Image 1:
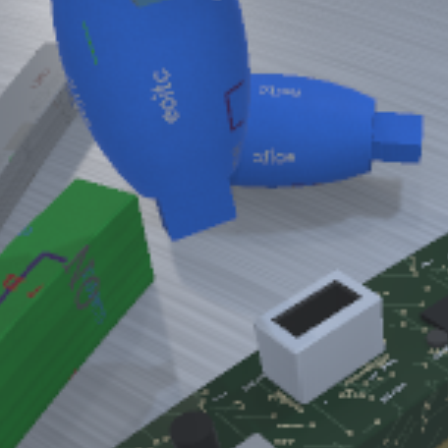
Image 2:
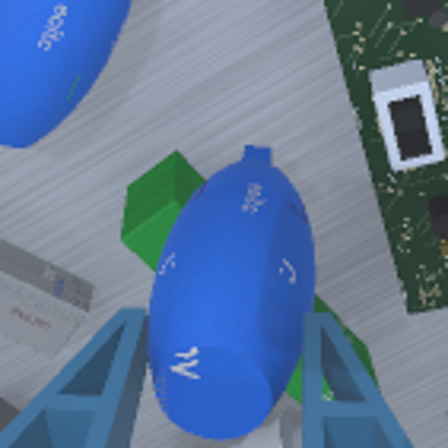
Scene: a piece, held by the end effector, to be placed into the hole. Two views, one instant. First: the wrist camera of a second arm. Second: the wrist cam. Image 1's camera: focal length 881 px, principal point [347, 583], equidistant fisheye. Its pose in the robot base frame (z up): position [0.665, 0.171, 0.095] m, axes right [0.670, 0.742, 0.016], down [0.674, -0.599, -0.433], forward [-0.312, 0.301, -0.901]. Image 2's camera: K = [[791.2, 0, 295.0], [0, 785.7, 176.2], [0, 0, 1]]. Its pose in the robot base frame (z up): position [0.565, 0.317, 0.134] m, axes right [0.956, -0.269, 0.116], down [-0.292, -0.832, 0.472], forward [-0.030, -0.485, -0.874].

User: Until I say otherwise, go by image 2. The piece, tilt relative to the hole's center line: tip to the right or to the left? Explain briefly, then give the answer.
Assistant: Tip at [259, 171]
50 mm back along its center line: [226, 330]
If it were straight, that would be at [242, 327]
The difference has a component of 16.3 px to the left
At about 6.22 px/mm, that's 16.3 / 6.22 = 2.6 mm
Its rear end leans asin(2.6 / 50) = 3° that way, so its tip points to the right
=> right
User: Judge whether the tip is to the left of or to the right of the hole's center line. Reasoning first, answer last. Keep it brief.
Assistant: Tip at [259, 171], hole at [410, 128]
Gap along the axis ≈ 2.6 mm
Pushed straight in, it lands at [260, 165]
Its miss has a component of 152.3 px to the left
Scale that way ≈ 4.69 px/mm
Offset = 152.3 / 4.69 = 32.5 mm
=> left
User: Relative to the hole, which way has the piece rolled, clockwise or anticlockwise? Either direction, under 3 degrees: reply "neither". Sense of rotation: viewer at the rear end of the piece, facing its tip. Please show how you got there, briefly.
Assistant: Across its tip, its midline runs from [246, 170] to [271, 172]
Matched to the hole, that would run from [247, 174] to [271, 169]
So it's rolled about 17° clockwise
=> clockwise
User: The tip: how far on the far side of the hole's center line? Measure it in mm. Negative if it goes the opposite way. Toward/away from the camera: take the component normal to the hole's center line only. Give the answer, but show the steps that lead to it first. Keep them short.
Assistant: Image 2: tip at [259, 171], hole at [410, 128]
Image 1: tip at [200, 223], hole at [317, 307]
Let g be the gap along the axis, d the offset away from image 2's camera, and s the offset to the right in image 2
s ≈ -32.5 mm
In image 2 it looks 1.2 mm out along the axis: 0.47 g + 0.87 d + 0.18 s = 1.2
In image 1 it looks 19.3 mm out along the axis: 0.76 g - 0.27 d - 0.59 s = 19.3
Solving: g = 2.6 mm, d = 6.7 mm
=> 6.7
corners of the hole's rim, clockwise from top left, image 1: [275, 319], [335, 282], [358, 296], [297, 335]
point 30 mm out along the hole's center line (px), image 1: [296, 156]
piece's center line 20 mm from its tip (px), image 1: [176, 133]
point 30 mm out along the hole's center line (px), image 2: [429, 204]
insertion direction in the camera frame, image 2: [0.01, -0.51, 0.86]
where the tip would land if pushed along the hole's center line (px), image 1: [202, 234]
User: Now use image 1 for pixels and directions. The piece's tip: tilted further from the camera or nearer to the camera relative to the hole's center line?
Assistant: nearer
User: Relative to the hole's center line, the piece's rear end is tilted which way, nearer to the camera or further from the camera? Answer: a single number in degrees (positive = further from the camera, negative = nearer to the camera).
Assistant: 3
